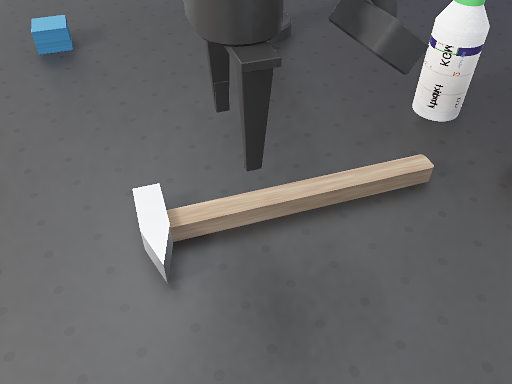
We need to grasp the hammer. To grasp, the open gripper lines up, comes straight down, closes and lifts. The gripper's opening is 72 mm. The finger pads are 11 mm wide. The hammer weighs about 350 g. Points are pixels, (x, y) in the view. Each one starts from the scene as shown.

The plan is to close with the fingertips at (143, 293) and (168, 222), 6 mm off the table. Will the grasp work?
No.

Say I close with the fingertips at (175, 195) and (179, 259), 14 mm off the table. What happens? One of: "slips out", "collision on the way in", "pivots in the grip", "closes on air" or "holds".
holds

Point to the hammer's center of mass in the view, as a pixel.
(179, 219)
